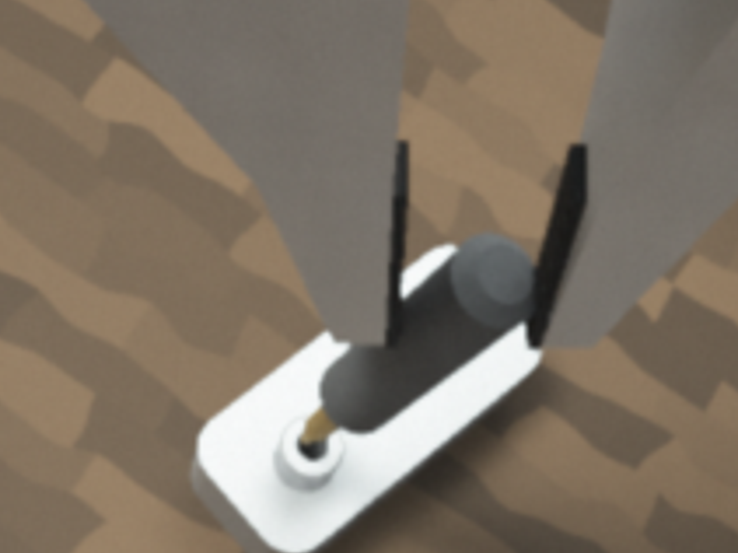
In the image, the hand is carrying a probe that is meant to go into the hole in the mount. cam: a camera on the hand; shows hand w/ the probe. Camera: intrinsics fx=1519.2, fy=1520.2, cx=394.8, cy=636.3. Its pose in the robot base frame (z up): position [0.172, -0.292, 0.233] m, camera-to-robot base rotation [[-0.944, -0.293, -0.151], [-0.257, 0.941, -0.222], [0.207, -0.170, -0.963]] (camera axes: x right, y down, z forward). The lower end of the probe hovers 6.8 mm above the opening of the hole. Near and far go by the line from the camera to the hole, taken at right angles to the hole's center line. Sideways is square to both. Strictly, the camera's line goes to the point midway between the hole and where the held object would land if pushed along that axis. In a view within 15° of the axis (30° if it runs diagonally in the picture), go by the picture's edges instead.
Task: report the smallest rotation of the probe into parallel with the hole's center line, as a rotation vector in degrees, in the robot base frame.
[-3, 11, 0]

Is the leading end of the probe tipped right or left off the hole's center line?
Left

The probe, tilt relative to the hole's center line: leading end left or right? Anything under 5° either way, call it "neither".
Left

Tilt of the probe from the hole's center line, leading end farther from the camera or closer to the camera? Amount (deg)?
Closer, 5.2°

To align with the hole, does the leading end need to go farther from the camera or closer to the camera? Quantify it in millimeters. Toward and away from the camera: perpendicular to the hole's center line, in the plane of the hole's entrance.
Farther, 2.3 mm

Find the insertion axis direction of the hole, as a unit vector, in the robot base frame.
[0.00, 0.00, -1.00]

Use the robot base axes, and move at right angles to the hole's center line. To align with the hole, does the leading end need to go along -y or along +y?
-y

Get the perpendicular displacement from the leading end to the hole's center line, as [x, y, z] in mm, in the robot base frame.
[-2.0, -2.0, 0.0]
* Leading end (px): (302, 439)
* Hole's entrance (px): (312, 445)
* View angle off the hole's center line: 19.2°
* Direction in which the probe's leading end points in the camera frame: [-0.40, 0.16, 0.90]
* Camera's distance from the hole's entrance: 22.2 cm
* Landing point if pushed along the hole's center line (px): (295, 453)
